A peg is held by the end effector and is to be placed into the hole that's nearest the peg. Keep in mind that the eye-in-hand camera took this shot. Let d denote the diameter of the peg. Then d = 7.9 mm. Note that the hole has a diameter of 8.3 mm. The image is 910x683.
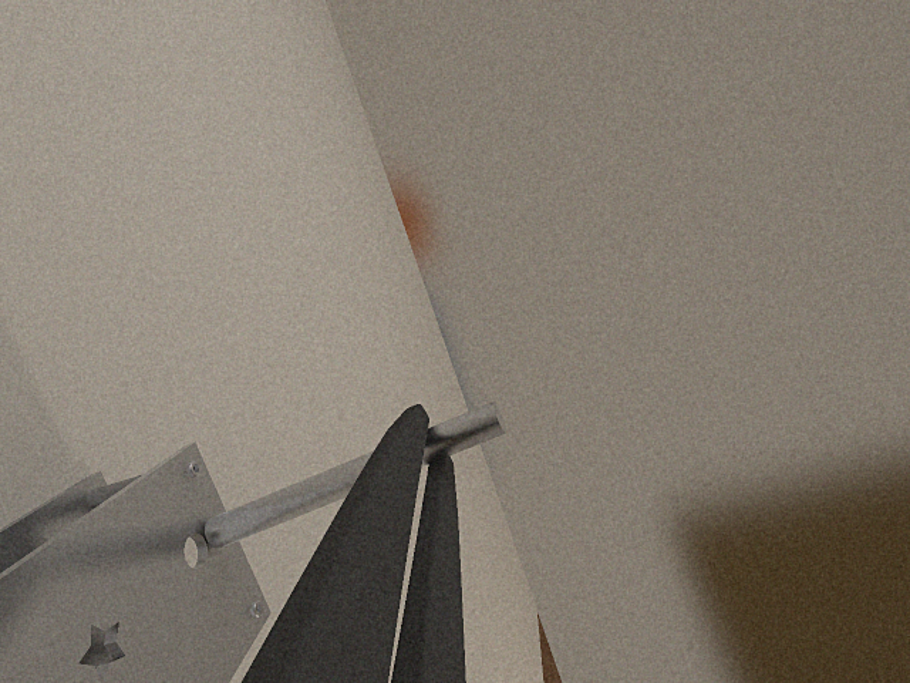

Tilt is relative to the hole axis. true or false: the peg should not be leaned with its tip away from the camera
true
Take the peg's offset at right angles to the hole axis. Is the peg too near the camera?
No
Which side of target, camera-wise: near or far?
Far.
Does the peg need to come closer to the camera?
Yes.
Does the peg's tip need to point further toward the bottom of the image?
No
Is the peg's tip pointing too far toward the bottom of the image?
Yes
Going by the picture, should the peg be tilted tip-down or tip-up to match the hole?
tip-up
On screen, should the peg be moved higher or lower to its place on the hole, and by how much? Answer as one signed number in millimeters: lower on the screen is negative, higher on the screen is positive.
-3 mm
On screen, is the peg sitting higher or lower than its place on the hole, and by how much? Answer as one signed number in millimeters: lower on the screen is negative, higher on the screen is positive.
+3 mm
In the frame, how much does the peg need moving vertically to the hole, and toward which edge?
3 mm, toward the bottom edge
